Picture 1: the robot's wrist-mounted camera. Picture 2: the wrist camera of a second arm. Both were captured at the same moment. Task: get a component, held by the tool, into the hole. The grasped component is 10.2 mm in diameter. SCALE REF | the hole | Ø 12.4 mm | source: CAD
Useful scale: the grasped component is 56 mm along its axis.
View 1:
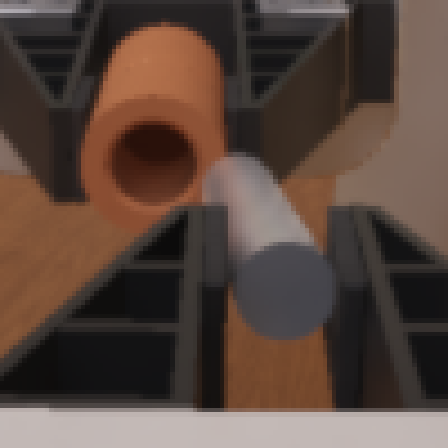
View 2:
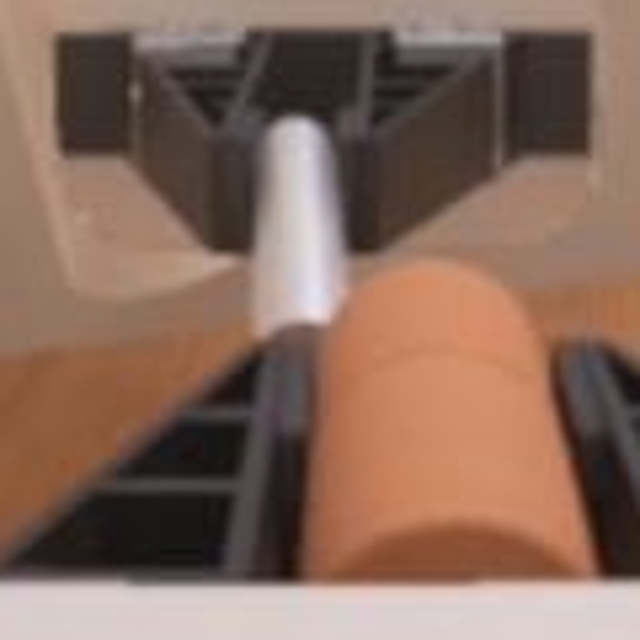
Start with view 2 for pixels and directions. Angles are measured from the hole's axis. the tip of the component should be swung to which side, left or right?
left
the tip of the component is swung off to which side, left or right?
right
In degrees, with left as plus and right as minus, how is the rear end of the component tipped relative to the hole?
+4°
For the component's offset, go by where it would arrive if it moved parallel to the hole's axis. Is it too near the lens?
No
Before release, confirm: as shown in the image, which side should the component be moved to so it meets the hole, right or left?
Right
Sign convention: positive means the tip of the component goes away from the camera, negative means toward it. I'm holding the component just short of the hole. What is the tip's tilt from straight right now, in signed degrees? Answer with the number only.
8
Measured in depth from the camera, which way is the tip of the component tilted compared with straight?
Away from the camera
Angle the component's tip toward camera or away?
toward
